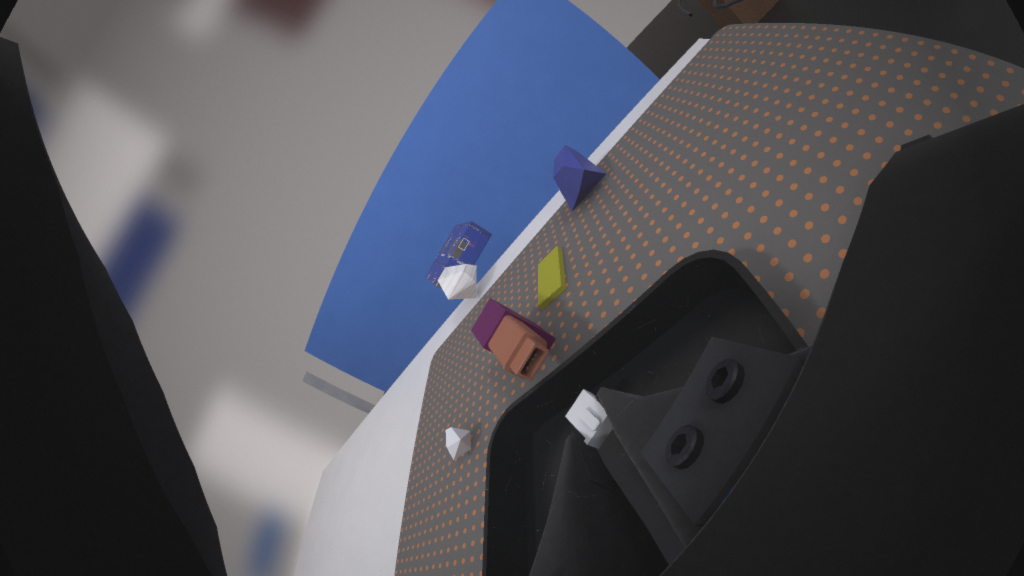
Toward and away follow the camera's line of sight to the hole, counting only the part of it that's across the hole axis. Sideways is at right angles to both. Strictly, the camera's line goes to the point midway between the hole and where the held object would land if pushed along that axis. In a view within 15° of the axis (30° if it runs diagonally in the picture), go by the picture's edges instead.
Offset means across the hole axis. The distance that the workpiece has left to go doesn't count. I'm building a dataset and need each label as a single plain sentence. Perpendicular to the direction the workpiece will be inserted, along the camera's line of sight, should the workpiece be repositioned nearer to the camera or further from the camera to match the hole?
It should be repositioned nearer to the camera.

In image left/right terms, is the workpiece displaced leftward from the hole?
No

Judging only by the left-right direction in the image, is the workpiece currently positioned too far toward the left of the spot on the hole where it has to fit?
No
